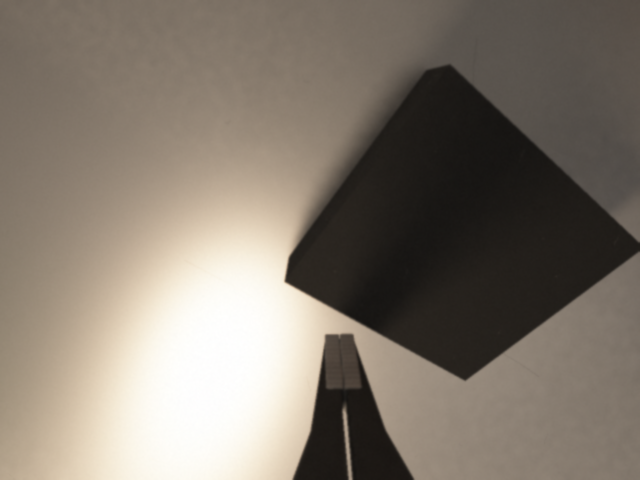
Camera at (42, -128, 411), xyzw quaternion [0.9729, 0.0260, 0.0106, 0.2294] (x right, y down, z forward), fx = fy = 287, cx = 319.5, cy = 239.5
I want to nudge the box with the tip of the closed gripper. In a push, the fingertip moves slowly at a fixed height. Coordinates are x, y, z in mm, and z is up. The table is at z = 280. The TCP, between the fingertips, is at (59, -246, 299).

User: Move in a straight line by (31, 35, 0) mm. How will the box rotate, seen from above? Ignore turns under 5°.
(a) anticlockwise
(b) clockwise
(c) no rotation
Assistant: c
